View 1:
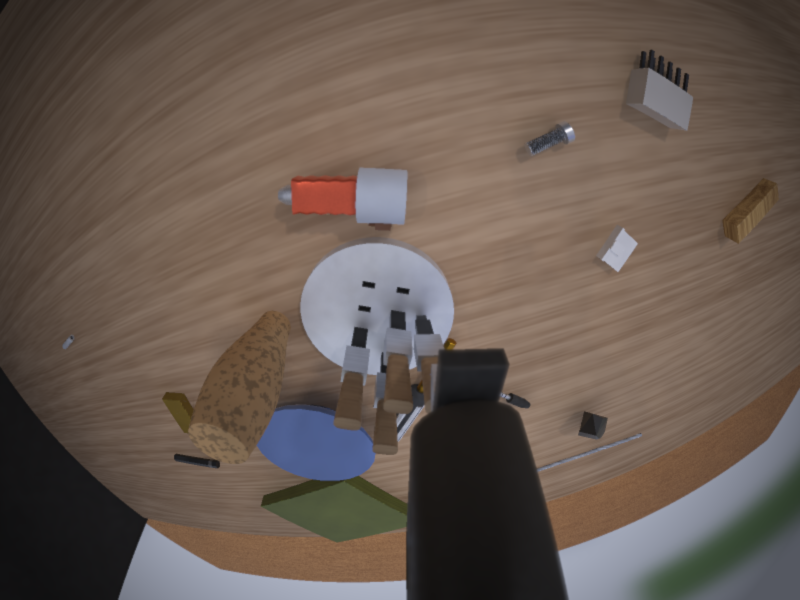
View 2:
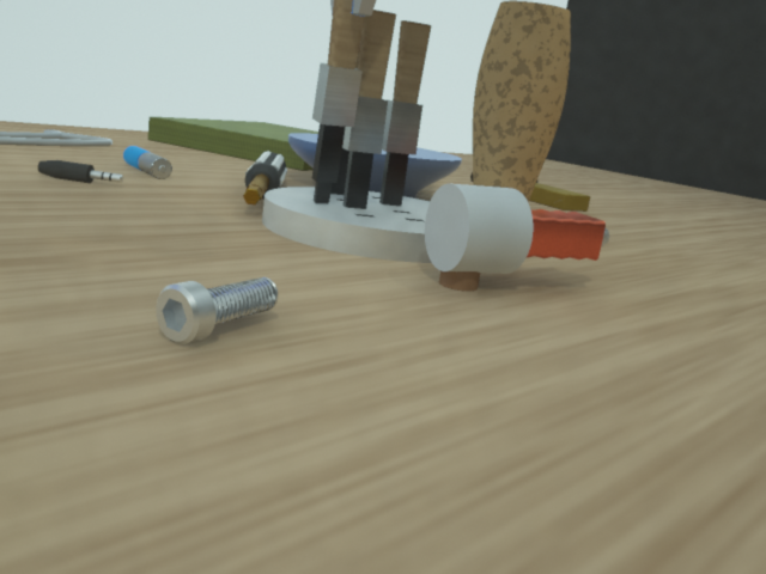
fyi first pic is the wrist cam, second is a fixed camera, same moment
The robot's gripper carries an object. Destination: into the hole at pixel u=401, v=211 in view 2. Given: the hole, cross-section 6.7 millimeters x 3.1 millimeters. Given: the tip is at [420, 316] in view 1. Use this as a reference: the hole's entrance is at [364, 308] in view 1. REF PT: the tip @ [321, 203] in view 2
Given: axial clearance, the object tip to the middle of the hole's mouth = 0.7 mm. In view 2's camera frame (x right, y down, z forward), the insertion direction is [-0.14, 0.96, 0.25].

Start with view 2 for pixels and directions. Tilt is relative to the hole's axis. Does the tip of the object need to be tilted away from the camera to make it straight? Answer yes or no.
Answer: no

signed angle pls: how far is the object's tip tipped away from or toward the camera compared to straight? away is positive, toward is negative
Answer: +8°

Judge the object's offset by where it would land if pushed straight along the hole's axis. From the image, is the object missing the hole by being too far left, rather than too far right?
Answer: Yes

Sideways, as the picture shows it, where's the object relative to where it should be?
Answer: Too far left

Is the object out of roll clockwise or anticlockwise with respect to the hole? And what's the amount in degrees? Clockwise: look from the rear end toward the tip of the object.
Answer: Anticlockwise, 11°

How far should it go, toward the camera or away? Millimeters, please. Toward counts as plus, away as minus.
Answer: -10.6 mm

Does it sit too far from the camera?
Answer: No.

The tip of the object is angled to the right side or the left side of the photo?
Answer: It is angled to the left side.

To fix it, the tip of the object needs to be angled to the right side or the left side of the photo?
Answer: It needs to be angled to the right side.
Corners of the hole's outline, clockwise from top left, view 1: [359, 305], [370, 307], [369, 311], [358, 310]
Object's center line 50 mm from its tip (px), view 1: [431, 361]
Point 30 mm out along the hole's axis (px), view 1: [359, 338]
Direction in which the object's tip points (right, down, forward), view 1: [-0.04, -0.37, 0.93]
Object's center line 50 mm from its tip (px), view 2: [340, 71]
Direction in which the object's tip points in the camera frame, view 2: [-0.18, 0.91, 0.37]
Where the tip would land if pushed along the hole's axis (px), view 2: [320, 205]
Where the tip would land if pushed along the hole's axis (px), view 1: [420, 316]

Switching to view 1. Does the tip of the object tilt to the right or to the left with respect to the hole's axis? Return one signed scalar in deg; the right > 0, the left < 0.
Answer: -1
